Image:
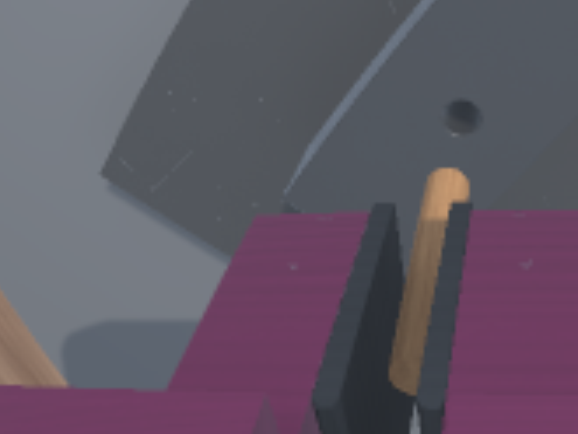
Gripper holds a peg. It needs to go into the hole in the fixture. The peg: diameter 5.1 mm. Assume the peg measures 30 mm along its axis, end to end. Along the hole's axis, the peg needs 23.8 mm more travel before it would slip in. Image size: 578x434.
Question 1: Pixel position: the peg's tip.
(447, 186)
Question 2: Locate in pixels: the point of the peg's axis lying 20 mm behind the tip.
(429, 299)
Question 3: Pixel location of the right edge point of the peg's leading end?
(469, 190)
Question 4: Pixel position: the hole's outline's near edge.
(464, 101)
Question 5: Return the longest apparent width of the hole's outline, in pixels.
38
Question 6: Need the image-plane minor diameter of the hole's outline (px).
34
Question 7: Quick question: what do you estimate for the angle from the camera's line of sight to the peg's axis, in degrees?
33
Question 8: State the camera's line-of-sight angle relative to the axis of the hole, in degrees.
26
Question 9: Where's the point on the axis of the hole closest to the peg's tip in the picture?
(444, 204)
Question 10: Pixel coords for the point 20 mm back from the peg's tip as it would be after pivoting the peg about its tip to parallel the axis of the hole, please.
(428, 291)
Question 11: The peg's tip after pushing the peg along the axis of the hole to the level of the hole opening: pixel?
(464, 103)
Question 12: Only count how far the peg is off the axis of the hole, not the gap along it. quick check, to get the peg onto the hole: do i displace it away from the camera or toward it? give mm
away from the camera, 2.5 mm
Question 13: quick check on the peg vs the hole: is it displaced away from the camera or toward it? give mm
toward the camera, 2.5 mm
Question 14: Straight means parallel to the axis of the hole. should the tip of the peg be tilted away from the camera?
yes
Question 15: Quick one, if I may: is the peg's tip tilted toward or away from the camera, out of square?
Toward
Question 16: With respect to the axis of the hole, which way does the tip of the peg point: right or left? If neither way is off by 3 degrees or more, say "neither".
neither
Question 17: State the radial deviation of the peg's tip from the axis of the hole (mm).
2.5
